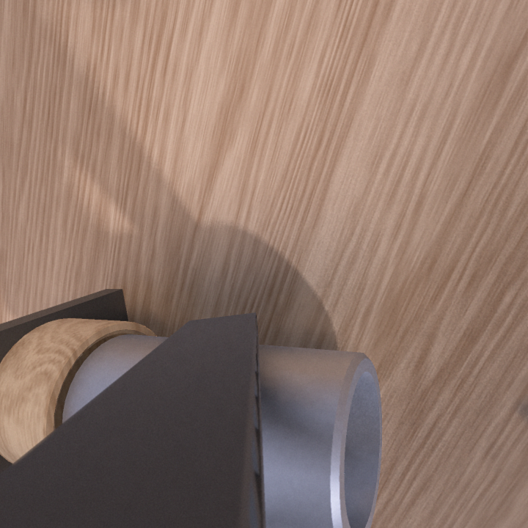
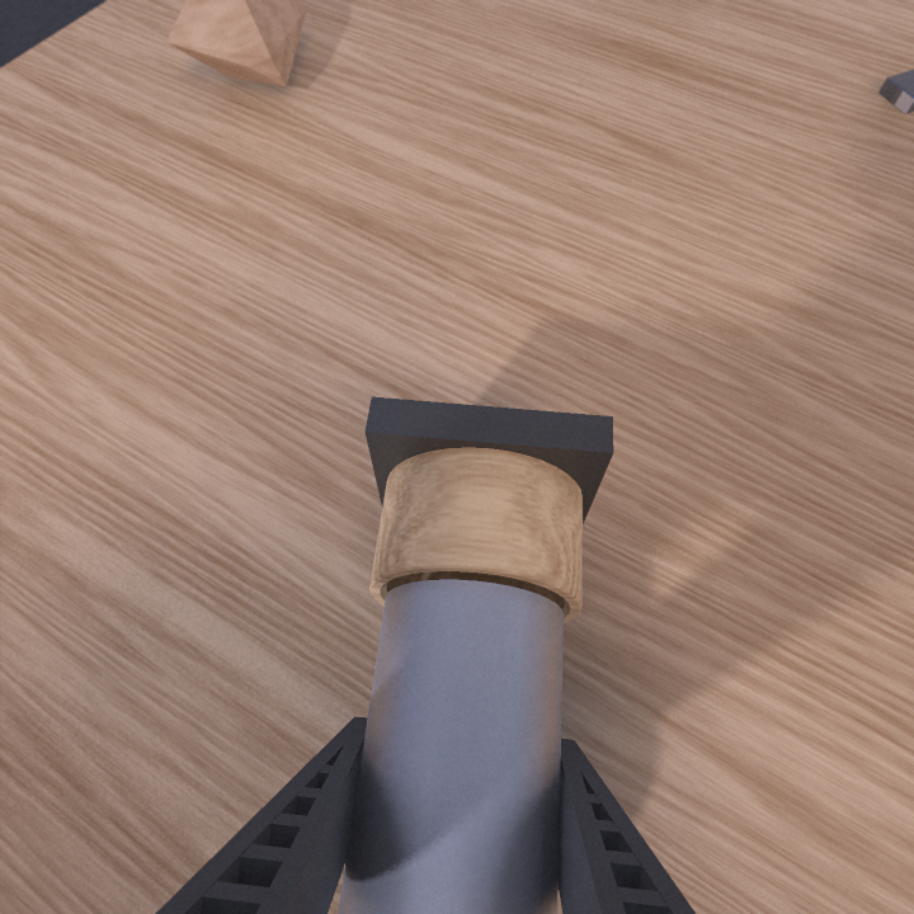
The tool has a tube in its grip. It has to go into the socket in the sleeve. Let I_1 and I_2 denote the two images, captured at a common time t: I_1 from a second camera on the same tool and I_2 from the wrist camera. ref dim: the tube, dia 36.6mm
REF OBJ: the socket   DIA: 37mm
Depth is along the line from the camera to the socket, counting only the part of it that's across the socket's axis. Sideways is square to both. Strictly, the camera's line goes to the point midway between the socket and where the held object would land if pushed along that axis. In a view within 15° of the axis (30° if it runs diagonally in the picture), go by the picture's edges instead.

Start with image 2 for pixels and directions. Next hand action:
It's lined up and straight, so push it straight in.
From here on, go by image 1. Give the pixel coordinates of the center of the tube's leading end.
(123,401)
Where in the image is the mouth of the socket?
(119,400)
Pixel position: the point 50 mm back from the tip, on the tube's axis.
(287,432)
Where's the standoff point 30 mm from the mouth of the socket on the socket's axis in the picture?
(207,417)
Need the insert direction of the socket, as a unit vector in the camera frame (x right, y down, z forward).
[-0.88, 0.03, 0.47]
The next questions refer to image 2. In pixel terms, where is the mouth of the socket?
(474,603)
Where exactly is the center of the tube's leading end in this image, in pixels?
(473,609)
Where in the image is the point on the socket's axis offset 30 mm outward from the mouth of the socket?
(460,762)
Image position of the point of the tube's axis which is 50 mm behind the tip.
(449,898)
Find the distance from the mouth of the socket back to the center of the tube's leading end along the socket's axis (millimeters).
1.1 mm
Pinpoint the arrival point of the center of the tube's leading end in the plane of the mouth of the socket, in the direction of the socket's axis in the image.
(474,603)
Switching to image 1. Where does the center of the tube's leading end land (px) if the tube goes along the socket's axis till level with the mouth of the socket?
(120,400)
